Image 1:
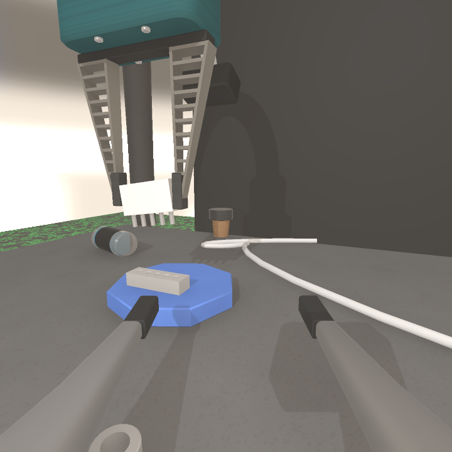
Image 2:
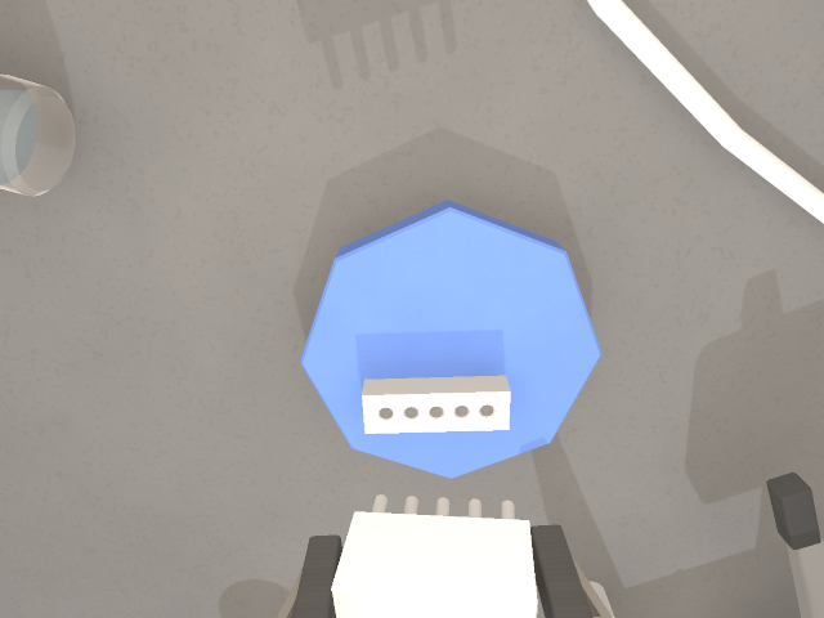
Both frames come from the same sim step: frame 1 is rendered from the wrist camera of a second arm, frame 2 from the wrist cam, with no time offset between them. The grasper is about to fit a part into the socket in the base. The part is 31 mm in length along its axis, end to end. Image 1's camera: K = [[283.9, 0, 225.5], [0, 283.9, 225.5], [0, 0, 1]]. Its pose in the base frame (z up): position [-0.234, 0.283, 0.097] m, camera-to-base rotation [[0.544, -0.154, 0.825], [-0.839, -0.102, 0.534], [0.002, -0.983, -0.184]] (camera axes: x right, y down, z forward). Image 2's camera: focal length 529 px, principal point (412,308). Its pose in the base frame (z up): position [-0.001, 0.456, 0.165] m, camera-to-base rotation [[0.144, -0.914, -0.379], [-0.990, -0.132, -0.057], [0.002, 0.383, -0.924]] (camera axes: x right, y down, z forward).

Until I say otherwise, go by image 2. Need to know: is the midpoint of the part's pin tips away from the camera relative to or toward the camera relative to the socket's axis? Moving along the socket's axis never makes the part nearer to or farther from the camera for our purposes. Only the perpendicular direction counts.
away
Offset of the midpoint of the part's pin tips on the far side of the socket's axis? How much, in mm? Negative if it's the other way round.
2.1
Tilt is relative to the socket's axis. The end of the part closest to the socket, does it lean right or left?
It leans right.
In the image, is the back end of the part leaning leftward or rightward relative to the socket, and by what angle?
Leftward, 7.4°
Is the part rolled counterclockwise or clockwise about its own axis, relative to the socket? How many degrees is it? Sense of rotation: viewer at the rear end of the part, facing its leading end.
counterclockwise, 1.5 deg
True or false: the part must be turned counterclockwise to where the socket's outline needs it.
False
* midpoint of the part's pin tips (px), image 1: (153,225)
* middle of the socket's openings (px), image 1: (157,273)
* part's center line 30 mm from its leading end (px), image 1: (146,183)
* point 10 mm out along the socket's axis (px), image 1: (156,260)
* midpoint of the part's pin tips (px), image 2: (443,502)
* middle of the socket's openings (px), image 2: (436,412)
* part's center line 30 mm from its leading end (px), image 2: (432,609)
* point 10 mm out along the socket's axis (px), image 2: (438,431)
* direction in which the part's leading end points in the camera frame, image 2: [0.13, -0.39, 0.91]
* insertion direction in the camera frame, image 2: [0.00, -0.38, 0.92]
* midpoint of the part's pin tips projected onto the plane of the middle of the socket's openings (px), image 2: (436,418)
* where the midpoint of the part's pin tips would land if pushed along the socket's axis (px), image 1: (155,274)
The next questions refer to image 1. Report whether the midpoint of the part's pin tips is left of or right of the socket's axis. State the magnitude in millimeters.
left, 1.2 mm
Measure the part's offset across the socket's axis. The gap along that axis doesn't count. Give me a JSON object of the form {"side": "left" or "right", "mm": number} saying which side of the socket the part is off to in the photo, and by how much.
{"side": "left", "mm": 1.2}
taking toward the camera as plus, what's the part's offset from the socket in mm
+1.7 mm
